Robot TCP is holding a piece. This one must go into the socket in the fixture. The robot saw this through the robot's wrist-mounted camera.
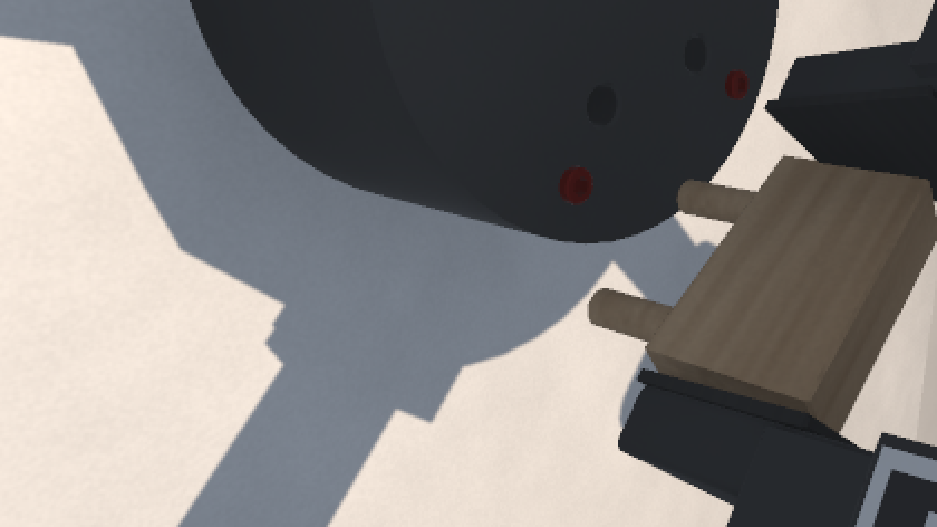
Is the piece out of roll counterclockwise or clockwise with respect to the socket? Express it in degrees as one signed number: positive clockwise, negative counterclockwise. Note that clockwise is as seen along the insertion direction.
-16
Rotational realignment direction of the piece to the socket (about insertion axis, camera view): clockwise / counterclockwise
clockwise
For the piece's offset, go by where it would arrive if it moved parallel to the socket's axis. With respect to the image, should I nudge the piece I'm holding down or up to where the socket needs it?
up
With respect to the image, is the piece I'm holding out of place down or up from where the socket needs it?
down
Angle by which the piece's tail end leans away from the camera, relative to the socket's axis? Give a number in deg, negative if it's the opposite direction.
0
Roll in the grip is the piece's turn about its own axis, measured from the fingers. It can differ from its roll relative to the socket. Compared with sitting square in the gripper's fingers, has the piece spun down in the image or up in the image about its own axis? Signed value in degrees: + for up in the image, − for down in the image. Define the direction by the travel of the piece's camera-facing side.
+17
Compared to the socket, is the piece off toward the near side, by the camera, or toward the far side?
Toward the near side, 2.5 mm.
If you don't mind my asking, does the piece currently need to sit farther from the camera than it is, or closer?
farther
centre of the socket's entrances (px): (654, 78)
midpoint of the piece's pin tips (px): (644, 247)
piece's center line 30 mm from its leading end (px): (831, 293)
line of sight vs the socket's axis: 50°
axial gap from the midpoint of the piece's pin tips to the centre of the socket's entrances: 5.6 mm
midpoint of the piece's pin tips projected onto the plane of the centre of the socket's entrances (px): (614, 240)
